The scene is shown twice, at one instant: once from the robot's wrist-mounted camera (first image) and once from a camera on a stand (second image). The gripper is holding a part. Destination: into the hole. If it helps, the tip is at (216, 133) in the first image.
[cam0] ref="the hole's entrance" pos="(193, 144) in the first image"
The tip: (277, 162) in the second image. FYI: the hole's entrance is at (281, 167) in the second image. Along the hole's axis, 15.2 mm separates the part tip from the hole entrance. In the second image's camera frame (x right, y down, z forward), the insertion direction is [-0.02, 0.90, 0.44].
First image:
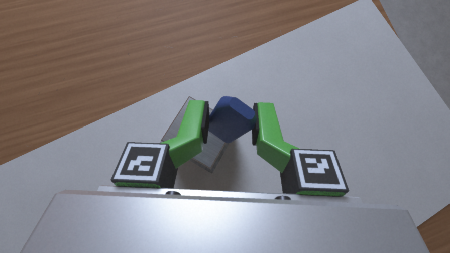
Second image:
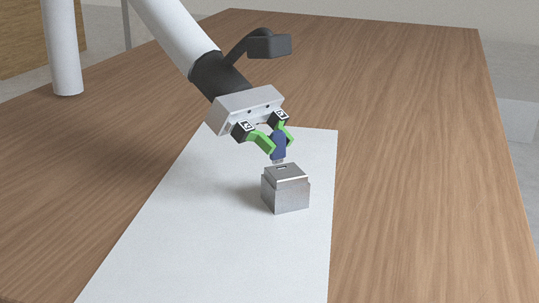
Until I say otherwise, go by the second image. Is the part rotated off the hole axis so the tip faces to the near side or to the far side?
far side
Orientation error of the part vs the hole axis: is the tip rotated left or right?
right
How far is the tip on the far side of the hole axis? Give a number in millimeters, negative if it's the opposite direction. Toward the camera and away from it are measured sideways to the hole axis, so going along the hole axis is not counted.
-16.6
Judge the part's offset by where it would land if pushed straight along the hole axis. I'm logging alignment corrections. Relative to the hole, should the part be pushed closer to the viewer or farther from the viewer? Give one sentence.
It should be pushed farther from the viewer.
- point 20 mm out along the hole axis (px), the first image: (190, 141)
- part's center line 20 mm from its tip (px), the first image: (224, 125)
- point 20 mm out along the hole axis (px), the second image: (282, 153)
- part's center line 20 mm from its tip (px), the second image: (277, 150)
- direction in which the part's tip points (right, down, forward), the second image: [0.03, 0.77, 0.63]
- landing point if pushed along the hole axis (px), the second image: (277, 173)
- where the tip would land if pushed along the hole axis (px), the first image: (215, 136)
